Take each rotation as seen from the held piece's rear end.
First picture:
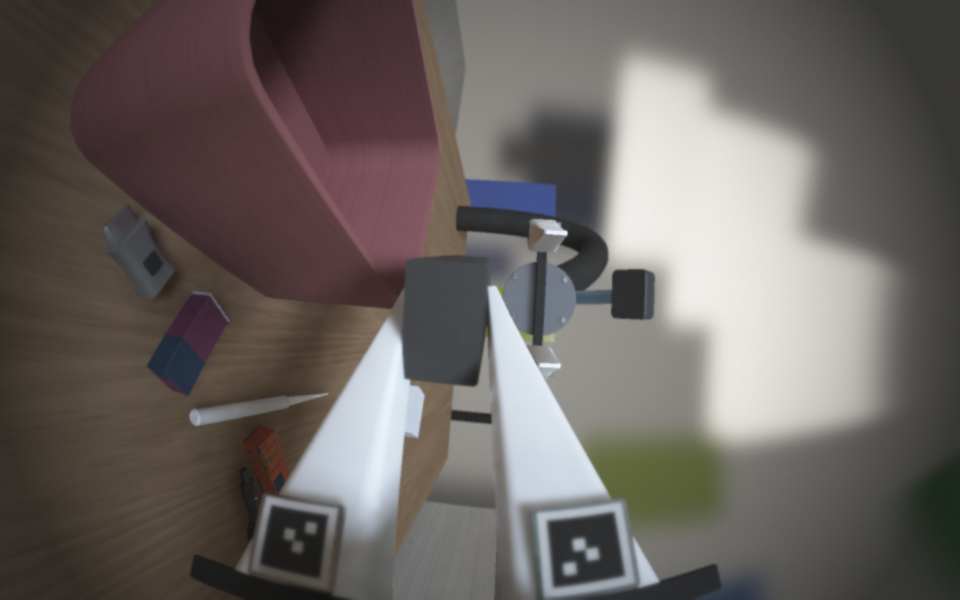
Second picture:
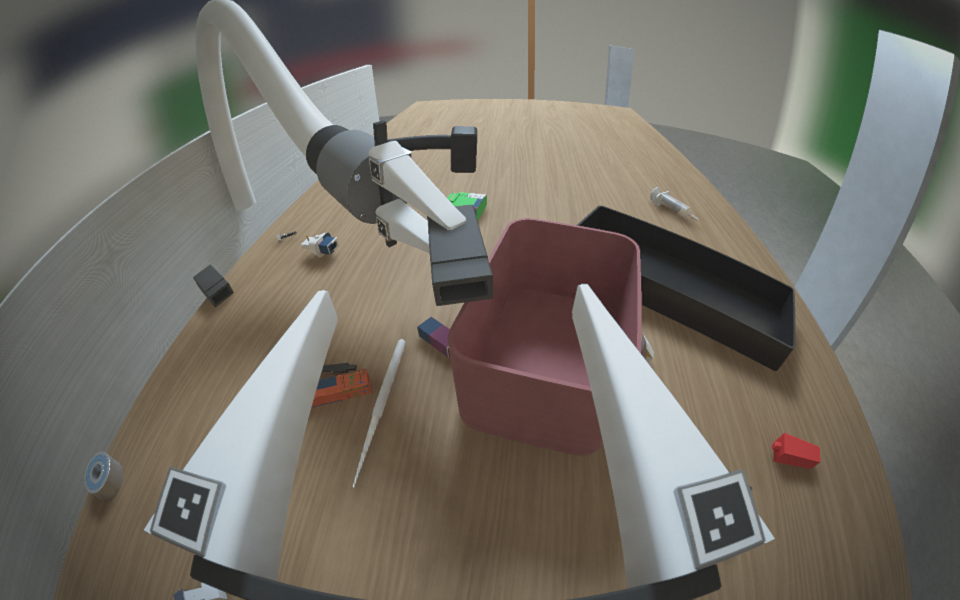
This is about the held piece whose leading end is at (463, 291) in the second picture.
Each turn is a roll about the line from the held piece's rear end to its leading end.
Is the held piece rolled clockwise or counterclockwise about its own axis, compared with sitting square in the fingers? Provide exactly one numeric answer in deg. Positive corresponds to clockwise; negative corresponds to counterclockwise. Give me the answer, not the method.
6
